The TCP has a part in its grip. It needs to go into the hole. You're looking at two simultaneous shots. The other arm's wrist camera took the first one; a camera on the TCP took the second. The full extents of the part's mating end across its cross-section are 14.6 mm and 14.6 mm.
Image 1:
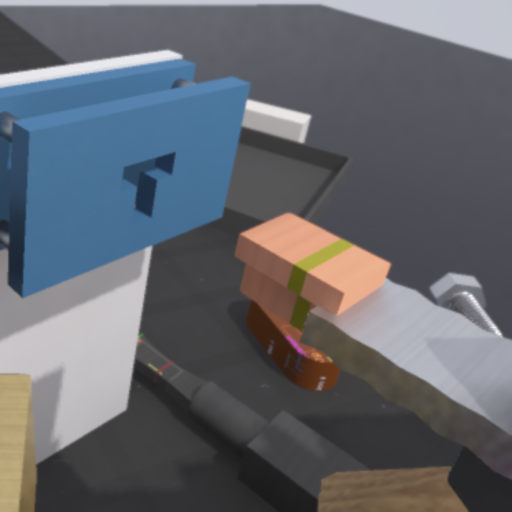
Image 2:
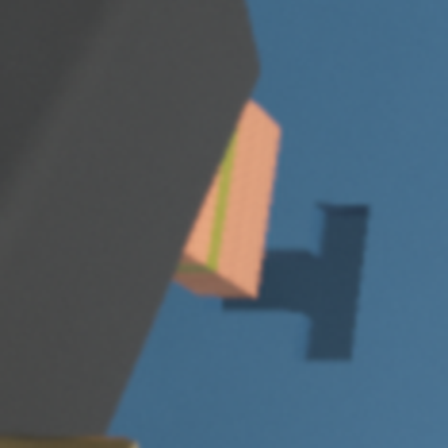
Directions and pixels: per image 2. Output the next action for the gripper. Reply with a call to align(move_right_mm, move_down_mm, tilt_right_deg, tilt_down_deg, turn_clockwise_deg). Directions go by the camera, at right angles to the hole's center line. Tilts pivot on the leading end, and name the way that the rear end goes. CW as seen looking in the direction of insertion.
align(0.0, 0.0, 0, 0, 0)
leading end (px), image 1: (255, 255)
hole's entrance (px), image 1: (146, 191)
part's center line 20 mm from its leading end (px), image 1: (354, 313)
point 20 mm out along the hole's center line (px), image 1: (216, 232)
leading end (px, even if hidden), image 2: (187, 212)
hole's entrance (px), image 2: (283, 280)
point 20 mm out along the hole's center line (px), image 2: (221, 236)
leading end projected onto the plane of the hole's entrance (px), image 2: (283, 280)
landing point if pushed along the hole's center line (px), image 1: (146, 191)
